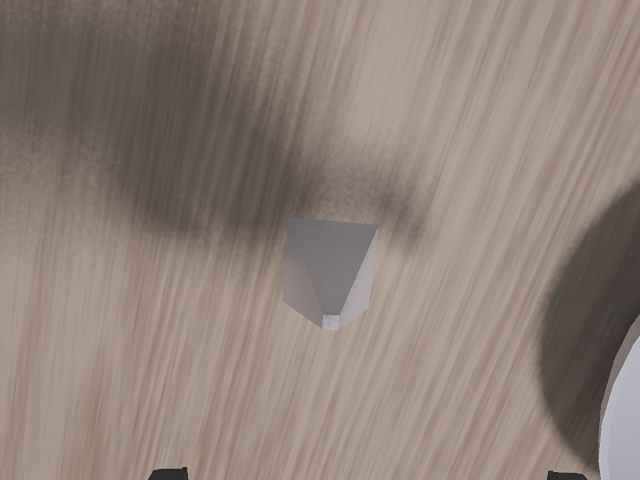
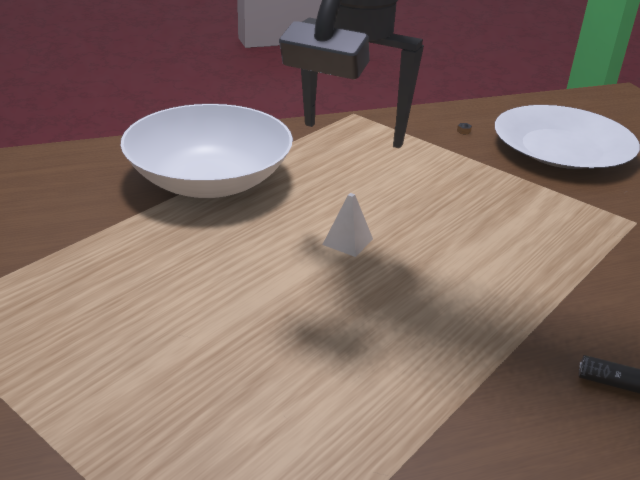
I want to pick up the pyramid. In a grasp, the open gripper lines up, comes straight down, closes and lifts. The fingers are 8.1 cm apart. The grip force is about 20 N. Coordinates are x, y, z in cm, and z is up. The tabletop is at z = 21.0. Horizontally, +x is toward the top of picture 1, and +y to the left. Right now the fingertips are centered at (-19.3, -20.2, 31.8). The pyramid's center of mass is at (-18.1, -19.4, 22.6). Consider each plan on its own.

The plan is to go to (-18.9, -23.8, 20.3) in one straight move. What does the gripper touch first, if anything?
The pyramid

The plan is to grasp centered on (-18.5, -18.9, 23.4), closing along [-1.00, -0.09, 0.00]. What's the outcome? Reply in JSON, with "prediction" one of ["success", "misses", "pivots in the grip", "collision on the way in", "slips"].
{"prediction": "success"}

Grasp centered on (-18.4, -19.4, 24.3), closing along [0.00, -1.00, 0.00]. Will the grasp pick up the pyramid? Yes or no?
Yes

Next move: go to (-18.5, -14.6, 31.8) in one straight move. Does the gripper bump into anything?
No.

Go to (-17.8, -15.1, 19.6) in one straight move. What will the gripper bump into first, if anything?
The pyramid
